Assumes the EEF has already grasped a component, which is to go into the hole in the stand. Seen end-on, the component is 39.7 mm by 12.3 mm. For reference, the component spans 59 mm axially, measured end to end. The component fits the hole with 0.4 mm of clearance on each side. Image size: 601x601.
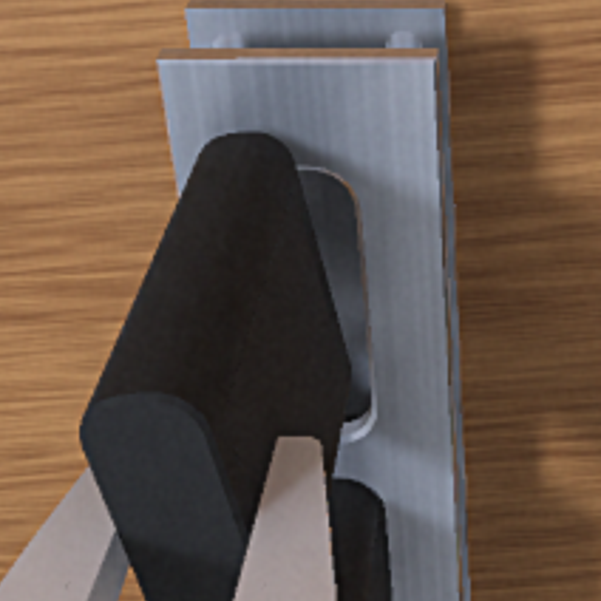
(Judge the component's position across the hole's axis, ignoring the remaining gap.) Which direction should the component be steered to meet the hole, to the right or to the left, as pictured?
It should be steered to the right.
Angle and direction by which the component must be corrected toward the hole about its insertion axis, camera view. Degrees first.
9° clockwise
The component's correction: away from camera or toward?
Away from the camera.
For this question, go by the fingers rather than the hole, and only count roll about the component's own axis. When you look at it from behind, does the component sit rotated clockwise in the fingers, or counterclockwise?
counterclockwise
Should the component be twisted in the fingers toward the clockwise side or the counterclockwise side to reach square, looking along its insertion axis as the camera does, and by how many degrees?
the clockwise side, 9 degrees
